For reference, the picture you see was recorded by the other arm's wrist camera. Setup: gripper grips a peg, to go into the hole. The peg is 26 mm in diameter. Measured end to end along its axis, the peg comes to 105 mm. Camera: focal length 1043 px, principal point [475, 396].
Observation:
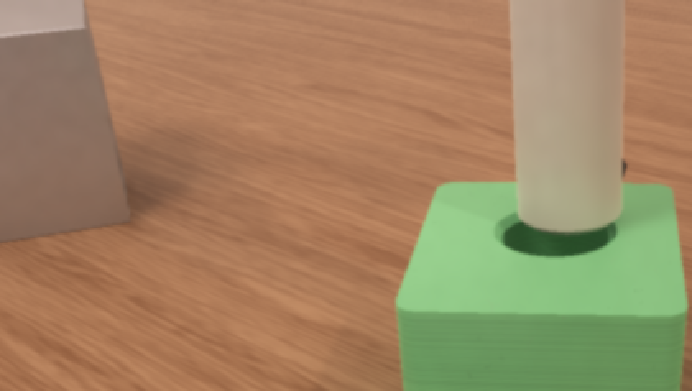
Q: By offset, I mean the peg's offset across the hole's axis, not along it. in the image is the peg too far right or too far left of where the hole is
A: too far right
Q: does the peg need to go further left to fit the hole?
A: yes
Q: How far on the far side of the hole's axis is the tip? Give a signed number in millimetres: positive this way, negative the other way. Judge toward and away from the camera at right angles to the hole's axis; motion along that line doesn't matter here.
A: 6.6
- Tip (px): [569, 215]
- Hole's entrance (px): [555, 230]
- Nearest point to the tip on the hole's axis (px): [555, 226]
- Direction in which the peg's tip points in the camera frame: [0.06, 0.84, 0.54]
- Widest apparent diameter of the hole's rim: 107 px
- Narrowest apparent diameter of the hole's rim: 44 px
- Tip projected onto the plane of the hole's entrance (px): [569, 219]
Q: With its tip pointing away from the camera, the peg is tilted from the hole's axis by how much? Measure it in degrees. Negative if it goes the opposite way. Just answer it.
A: -1
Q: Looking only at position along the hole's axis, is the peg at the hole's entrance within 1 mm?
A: Yes
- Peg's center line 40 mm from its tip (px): [567, 54]
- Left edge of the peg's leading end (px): [523, 217]
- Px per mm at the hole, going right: 4.1
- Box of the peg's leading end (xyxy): [523, 198, 615, 234]
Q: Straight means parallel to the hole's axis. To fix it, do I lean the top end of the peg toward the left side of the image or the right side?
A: Right side
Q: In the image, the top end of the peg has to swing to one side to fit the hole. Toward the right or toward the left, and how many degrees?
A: Toward the right, 2°
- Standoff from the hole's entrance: 1.0 mm
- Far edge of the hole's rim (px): [555, 209]
